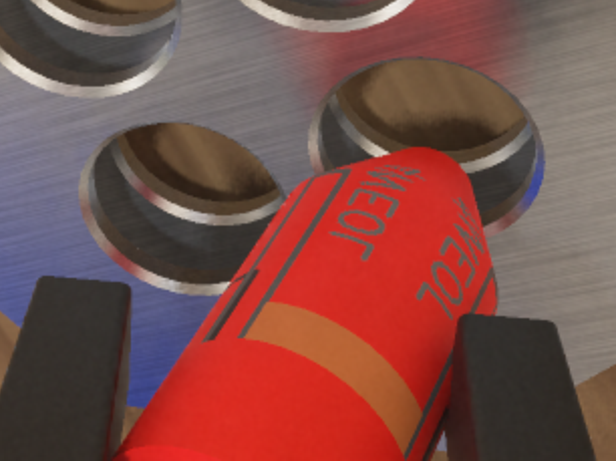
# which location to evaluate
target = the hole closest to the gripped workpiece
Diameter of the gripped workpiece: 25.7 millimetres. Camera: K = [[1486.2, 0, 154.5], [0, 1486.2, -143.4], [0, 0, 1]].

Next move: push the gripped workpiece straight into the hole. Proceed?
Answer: Not yet. Tilt the gripped workpiece's back end 14.7° to the right, pivoting on its tip. Shift the gripped workpiece 1.1 mm to the left and 1.9 mm toward the viewer. Then slide it straight in.
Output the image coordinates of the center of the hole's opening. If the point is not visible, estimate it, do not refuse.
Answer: (424, 155)
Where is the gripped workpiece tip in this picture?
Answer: (430, 183)
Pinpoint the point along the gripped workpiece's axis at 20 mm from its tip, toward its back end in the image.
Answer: (369, 292)
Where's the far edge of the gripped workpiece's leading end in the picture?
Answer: (426, 216)
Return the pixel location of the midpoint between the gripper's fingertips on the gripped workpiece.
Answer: (289, 352)
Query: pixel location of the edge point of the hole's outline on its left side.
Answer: (316, 138)
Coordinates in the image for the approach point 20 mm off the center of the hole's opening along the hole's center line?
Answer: (410, 268)
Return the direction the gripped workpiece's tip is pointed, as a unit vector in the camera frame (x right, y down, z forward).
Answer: [0.47, -0.42, 0.77]
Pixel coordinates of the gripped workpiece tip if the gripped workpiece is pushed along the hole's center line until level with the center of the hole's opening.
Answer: (431, 169)
